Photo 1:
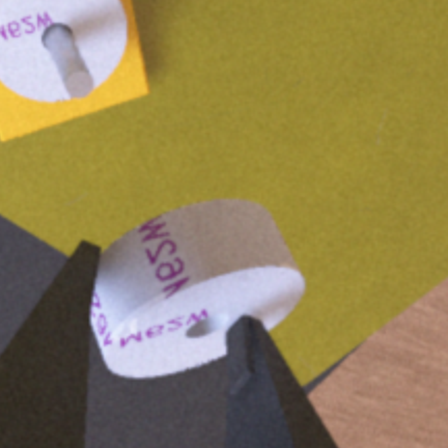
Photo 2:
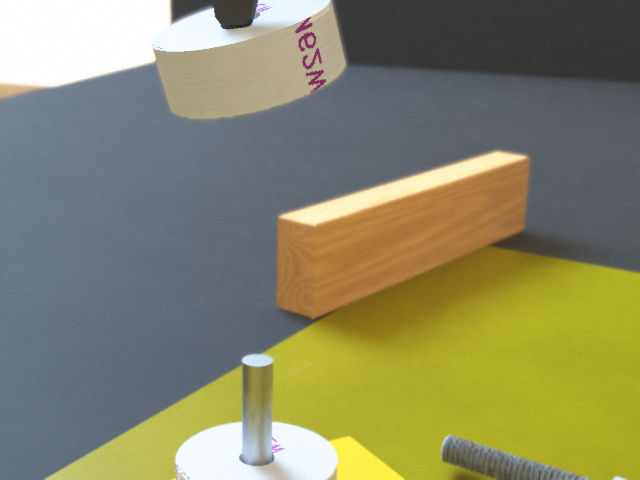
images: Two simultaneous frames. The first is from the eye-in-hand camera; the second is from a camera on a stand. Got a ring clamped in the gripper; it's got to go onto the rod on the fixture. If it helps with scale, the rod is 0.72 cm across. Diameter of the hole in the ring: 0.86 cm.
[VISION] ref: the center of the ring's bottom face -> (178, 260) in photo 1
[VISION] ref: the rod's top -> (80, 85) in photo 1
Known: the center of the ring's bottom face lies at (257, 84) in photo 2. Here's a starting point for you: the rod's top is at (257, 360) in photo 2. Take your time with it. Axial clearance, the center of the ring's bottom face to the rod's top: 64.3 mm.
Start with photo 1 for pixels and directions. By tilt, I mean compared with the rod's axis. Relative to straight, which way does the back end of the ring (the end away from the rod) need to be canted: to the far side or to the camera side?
Camera side

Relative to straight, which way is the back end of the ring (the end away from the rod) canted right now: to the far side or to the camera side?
Far side

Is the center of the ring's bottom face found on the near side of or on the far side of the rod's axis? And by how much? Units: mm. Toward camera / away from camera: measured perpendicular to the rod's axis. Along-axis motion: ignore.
2.3 mm to the far side

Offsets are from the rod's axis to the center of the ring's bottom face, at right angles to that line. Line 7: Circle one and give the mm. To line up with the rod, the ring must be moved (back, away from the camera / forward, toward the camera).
Forward, toward the camera, 2.3 mm
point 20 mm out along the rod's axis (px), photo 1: (101, 129)
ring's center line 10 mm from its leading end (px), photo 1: (198, 305)
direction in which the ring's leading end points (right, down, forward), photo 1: [-0.36, -0.82, 0.44]
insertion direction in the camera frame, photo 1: [-0.33, -0.65, 0.68]
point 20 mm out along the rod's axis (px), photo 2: (258, 278)
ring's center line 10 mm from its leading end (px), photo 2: (245, 39)
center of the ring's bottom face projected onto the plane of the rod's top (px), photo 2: (255, 365)
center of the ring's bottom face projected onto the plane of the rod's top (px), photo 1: (92, 88)
